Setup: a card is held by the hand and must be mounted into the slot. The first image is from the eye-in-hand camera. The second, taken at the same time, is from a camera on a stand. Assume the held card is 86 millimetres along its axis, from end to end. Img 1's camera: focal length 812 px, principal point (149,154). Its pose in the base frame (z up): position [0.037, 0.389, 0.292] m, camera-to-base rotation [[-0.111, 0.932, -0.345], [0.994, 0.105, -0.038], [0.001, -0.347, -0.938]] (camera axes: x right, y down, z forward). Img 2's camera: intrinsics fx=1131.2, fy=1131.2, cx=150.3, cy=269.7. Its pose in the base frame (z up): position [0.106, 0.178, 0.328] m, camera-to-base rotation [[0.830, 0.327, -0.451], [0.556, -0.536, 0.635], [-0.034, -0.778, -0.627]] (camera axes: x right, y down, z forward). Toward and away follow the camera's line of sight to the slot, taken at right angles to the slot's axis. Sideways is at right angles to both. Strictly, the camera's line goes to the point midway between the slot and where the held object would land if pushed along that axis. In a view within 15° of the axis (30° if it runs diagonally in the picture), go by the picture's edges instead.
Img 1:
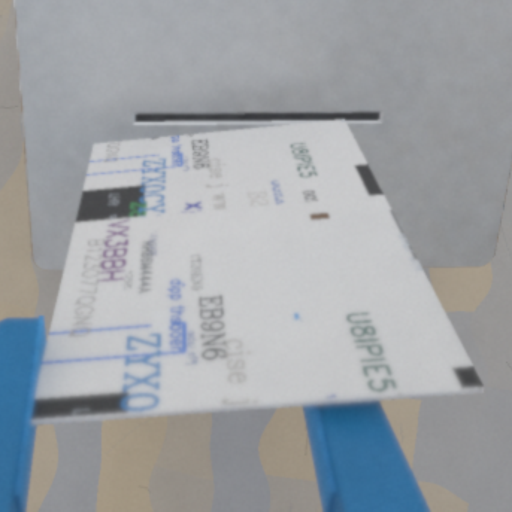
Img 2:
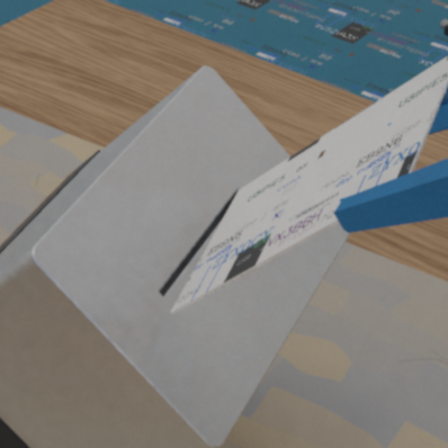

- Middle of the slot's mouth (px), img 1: (257,118)
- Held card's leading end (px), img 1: (217,133)
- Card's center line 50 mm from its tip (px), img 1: (232,252)
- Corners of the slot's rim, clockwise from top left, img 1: (137,115), (378,113), (377,121), (137,122)
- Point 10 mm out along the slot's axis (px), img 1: (264,134)
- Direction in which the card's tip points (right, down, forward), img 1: [0.03, -0.40, 0.91]
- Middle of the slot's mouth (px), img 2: (203,239)
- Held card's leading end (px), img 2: (207,249)
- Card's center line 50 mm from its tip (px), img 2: (327,176)
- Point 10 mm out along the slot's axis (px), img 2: (224,225)
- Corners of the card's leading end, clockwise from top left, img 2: (237,192), (239,194), (173,311), (171,309)
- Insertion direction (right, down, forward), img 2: [-0.59, 0.39, 0.71]
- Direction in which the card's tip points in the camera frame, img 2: [-0.58, 0.36, 0.73]
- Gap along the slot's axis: 7 mm
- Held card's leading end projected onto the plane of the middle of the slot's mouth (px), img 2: (191,259)
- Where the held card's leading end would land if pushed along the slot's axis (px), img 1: (215,121)
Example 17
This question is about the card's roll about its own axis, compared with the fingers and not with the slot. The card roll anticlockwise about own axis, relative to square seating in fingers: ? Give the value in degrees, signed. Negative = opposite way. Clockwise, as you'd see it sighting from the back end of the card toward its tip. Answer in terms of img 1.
7
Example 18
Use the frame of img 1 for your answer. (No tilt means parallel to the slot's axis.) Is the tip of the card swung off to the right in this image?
Yes.
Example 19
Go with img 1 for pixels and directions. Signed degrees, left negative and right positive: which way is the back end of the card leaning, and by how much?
-2°
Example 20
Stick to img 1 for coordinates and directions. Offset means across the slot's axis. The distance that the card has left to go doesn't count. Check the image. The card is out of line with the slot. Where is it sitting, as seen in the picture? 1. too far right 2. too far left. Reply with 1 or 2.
2
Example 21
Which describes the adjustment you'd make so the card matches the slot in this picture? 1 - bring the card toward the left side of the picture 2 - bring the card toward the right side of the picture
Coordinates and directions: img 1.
2
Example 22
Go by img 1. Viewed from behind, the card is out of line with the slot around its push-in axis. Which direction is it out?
Counterclockwise
